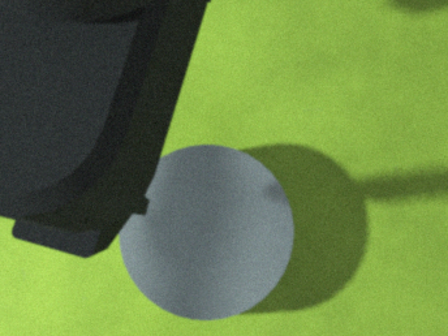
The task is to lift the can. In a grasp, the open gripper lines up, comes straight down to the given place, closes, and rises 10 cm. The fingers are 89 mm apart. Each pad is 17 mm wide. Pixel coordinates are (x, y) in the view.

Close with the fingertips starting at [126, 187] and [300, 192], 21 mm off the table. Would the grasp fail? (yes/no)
no
